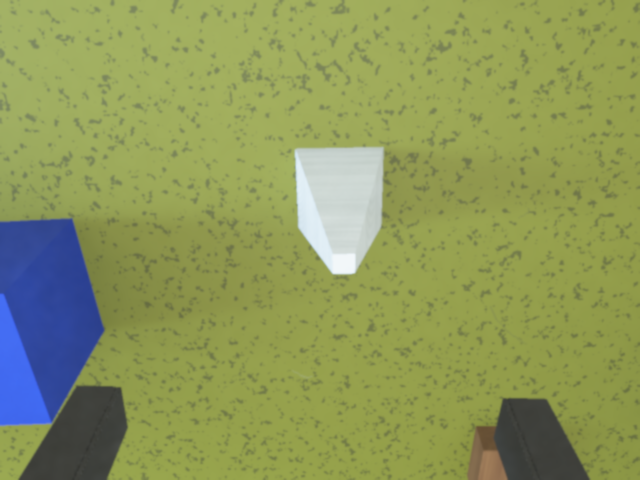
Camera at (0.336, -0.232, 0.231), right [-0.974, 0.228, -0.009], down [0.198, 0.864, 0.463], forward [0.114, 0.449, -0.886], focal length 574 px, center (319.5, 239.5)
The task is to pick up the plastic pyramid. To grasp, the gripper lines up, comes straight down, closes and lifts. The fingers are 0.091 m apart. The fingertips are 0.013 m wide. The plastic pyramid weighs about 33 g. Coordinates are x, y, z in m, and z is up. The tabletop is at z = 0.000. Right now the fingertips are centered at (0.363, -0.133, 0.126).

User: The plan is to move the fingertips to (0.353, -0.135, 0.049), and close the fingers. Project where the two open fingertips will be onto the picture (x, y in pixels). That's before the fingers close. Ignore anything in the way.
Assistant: (216, 244) and (468, 251)

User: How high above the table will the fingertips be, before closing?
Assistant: 0.049 m

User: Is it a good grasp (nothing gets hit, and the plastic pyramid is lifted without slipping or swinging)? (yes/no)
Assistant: yes

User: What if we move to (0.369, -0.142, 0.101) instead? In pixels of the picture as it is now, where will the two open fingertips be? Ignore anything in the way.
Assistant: (121, 322) and (448, 331)
